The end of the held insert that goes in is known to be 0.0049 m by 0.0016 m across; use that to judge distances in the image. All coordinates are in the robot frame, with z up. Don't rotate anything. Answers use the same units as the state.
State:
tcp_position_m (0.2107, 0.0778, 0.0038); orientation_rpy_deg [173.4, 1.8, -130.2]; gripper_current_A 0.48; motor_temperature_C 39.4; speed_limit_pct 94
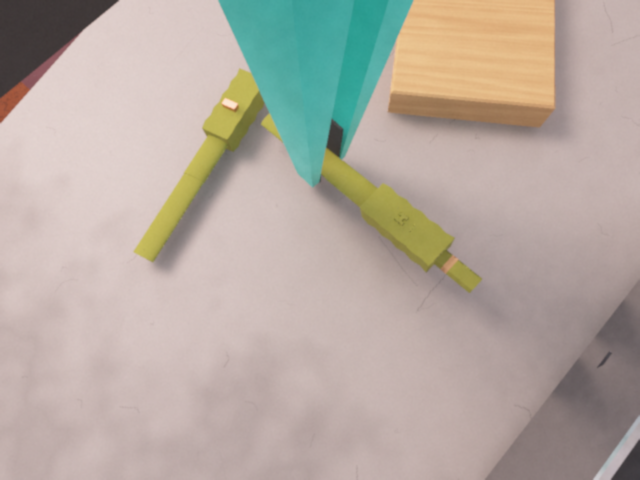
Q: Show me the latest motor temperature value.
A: 39.4 C

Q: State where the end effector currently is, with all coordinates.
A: (0.2107, 0.0778, 0.0038)
